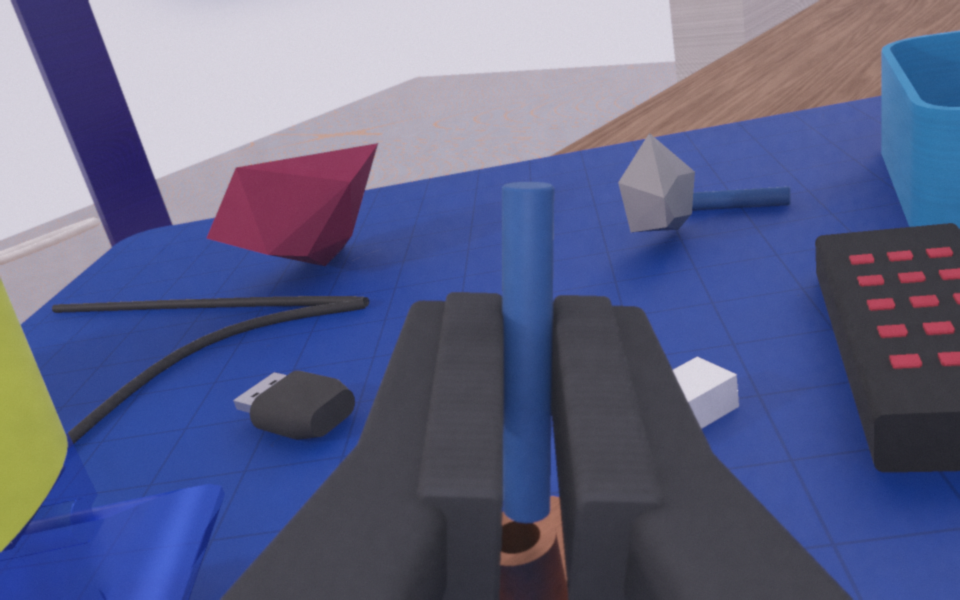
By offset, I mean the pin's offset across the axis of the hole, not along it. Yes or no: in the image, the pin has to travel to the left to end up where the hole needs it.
Yes

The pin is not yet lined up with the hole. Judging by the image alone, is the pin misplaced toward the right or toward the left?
Toward the right

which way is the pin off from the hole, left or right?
right

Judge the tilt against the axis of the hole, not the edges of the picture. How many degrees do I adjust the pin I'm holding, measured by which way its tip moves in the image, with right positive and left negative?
11°

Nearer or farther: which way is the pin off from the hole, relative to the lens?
Nearer

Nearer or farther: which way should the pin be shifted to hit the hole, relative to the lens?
Farther

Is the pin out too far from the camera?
No

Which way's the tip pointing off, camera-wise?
Toward the camera.

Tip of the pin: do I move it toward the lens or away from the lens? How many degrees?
Away from the lens, 8°

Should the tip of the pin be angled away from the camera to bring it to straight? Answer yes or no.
yes
